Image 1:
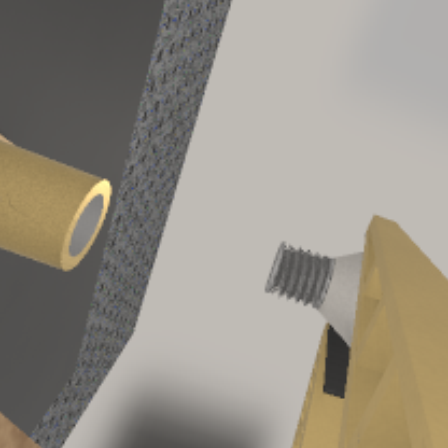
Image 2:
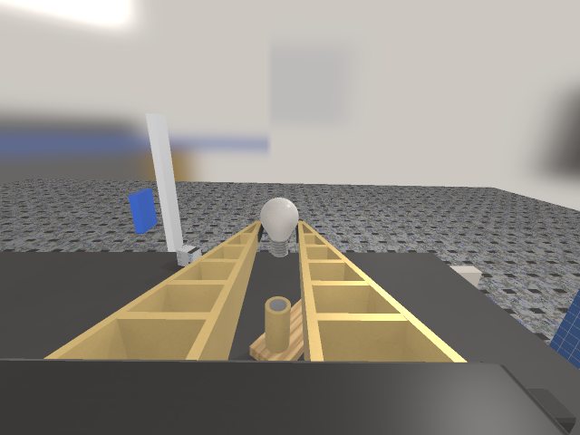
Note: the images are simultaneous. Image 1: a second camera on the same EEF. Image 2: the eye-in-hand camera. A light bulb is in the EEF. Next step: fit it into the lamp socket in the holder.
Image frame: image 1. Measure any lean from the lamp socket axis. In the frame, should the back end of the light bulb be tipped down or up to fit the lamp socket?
down
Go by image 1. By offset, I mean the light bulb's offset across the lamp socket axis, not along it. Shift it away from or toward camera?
Toward
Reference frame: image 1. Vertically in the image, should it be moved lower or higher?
Lower
